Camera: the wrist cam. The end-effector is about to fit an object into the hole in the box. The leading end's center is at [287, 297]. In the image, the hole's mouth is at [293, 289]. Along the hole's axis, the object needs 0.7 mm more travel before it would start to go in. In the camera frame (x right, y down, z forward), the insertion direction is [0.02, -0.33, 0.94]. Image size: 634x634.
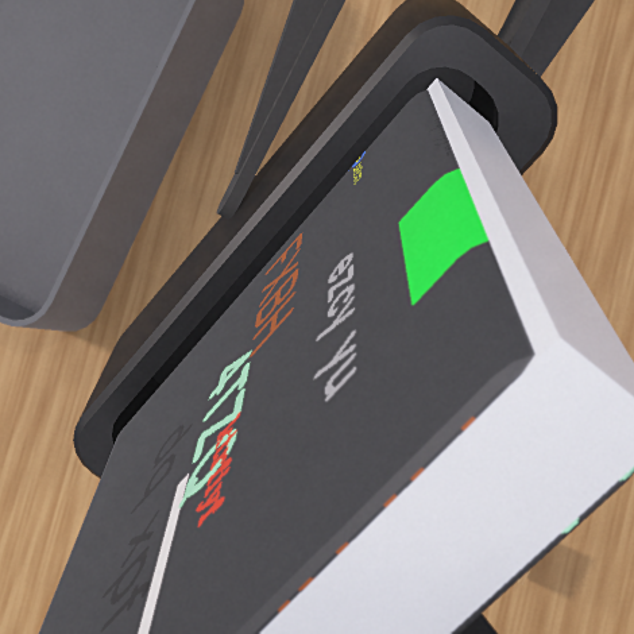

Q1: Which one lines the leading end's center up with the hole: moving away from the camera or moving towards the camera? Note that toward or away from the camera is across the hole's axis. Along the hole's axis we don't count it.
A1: Towards
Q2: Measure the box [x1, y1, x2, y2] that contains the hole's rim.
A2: [116, 67, 491, 480]
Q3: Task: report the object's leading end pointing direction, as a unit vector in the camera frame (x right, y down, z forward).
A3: [0.02, -0.33, 0.94]
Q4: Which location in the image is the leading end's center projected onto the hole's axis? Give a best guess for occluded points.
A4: [293, 291]
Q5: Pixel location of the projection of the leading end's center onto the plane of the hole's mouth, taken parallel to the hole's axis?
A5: [287, 296]
